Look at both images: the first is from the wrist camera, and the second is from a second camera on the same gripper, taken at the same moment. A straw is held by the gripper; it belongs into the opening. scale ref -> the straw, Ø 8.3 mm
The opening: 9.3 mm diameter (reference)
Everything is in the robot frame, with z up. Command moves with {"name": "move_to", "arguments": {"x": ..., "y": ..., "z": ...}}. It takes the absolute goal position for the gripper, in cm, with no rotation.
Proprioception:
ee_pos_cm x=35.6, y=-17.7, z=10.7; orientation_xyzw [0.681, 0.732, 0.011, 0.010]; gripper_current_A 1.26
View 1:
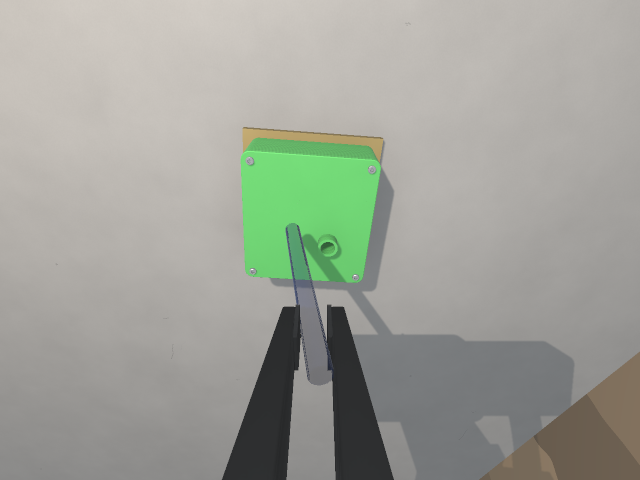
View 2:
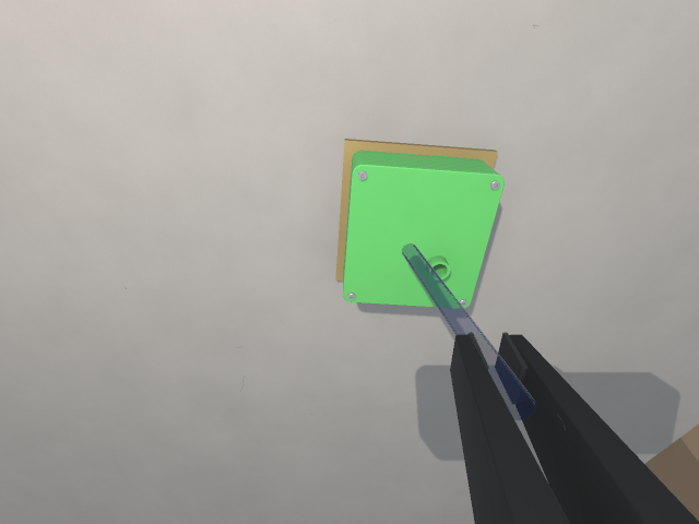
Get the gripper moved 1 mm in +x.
{"name": "move_to", "arguments": {"x": 35.7, "y": -17.7, "z": 10.7}}
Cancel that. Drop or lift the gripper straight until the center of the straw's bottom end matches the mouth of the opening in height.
{"name": "move_to", "arguments": {"x": 35.6, "y": -17.7, "z": 9.4}}
